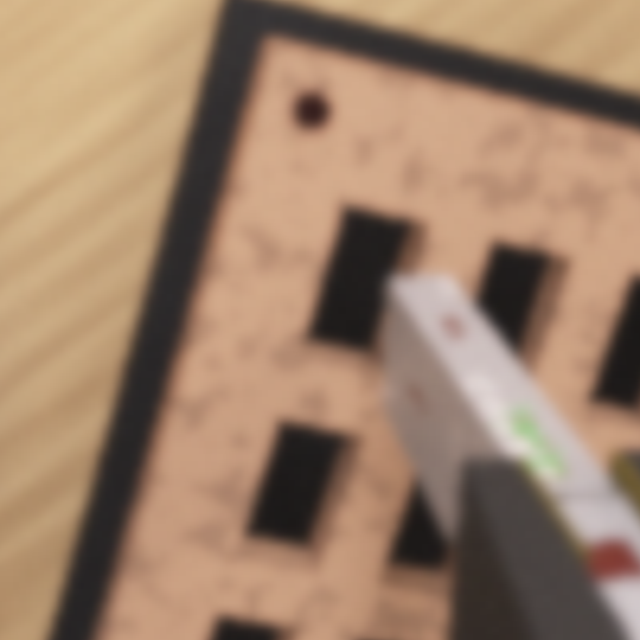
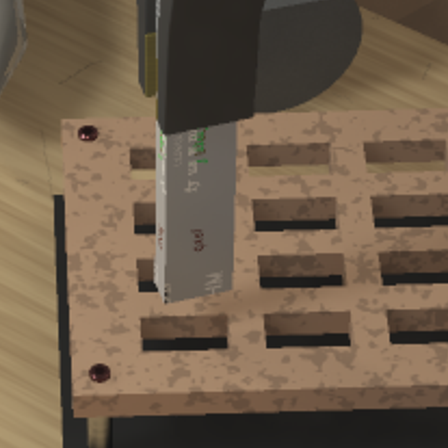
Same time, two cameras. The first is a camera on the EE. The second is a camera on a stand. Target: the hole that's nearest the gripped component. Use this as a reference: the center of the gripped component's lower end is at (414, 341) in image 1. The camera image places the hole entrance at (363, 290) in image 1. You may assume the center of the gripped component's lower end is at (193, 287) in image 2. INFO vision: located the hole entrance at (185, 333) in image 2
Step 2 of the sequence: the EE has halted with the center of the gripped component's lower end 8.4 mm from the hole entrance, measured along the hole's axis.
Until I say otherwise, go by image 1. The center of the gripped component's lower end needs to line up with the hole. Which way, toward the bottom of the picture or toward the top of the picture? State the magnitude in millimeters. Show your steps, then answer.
Leading end at (414, 341), hole at (363, 290)
Gap along the axis ≈ 8.4 mm
Pushed straight in, it lands at (397, 315)
Its miss has a component of 25.4 px toward the bottom of the picture
Scale that way ≈ 8.85 px/mm
Offset = 25.4 / 8.85 = 2.9 mm
Final answer: 2.9 mm up
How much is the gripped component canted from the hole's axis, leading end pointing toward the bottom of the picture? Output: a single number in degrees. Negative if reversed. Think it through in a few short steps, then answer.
Leading end at (414, 341)
20 mm back along its center line: (461, 414)
If it were straight, that would be at (461, 414)
The difference has a component of 0.0 px toward the bottom of the picture
At about 10.11 px/mm, that's 0.0 / 10.11 = 0.0 mm
Its rear end leans asin(0.0 / 20) = 0° that way
Final answer: 0
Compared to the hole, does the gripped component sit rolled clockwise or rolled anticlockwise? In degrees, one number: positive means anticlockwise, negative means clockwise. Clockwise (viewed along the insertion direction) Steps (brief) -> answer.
Across its leading end, its midline runs from (383, 342) to (444, 340)
Matched to the hole, that would run from (385, 335) to (442, 347)
So it's rolled about 15° anticlockwise
Final answer: 15
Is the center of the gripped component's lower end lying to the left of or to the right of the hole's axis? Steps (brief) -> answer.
Leading end at (414, 341), hole at (363, 290)
Gap along the axis ≈ 8.4 mm
Pushed straight in, it lands at (397, 315)
Its miss has a component of 34.9 px to the right
Scale that way ≈ 9.06 px/mm
Offset = 34.9 / 9.06 = 3.9 mm
Final answer: Right
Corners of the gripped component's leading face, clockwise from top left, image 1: (386, 276), (447, 274), (440, 404), (380, 407)
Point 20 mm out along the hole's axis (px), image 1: (403, 355)
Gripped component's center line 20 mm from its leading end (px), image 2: (195, 214)
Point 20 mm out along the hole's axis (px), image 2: (186, 261)
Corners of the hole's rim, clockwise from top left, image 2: (139, 317), (227, 314), (230, 349), (142, 352)
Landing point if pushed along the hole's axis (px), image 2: (193, 317)
